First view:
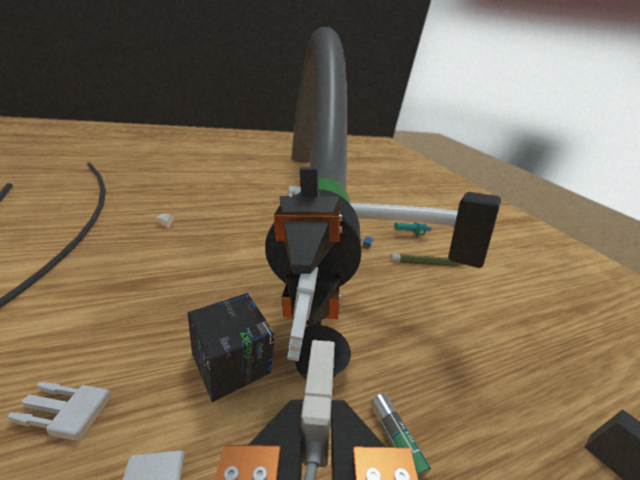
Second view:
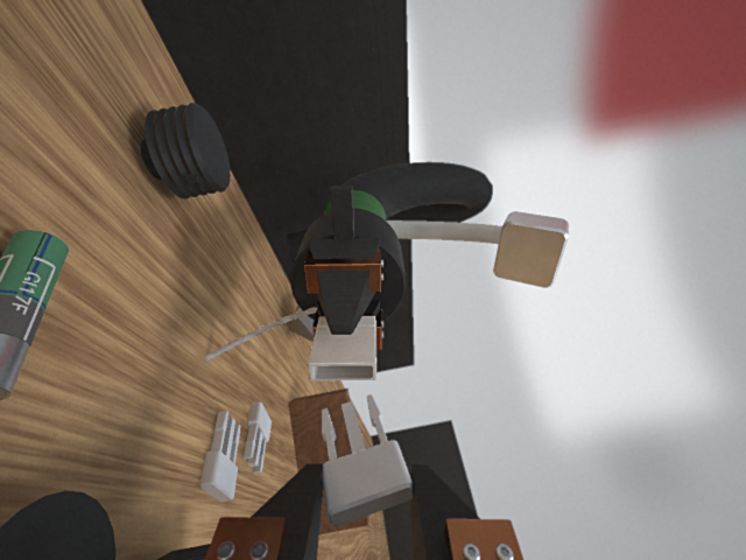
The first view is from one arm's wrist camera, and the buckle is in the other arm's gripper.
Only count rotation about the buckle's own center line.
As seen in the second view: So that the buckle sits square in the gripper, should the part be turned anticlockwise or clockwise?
clockwise
